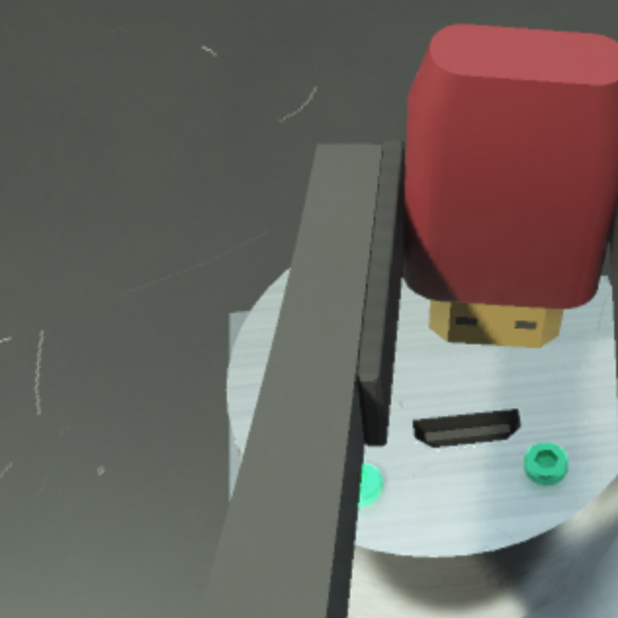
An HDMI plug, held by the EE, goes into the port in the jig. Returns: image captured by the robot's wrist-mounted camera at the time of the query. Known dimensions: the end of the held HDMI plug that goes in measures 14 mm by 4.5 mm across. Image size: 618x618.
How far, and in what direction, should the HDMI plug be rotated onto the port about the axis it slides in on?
9.1 degrees counterclockwise

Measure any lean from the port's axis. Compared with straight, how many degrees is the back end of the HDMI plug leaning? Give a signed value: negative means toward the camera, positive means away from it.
-2.7°

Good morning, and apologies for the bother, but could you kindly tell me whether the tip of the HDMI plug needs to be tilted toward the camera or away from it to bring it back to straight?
Toward

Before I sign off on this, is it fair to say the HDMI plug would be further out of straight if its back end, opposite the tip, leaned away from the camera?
No

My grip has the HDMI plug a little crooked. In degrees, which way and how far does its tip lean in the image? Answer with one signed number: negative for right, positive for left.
3.9°

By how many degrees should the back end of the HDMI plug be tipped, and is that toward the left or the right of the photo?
3.9°, toward the left.

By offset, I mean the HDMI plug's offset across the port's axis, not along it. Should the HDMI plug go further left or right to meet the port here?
left

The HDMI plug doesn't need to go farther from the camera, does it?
Yes, it does.
